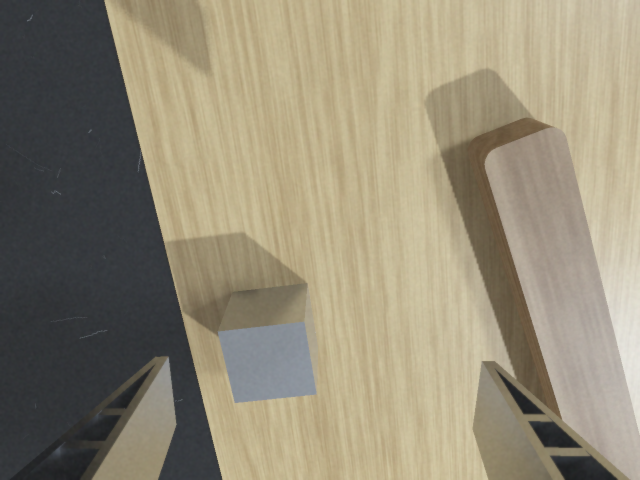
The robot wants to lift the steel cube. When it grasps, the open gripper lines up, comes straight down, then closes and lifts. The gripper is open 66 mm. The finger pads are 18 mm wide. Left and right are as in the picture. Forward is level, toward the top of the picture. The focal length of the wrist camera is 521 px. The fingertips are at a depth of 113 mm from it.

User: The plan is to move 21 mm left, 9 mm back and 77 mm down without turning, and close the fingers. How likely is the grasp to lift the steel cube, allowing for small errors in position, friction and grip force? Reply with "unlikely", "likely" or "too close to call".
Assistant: unlikely
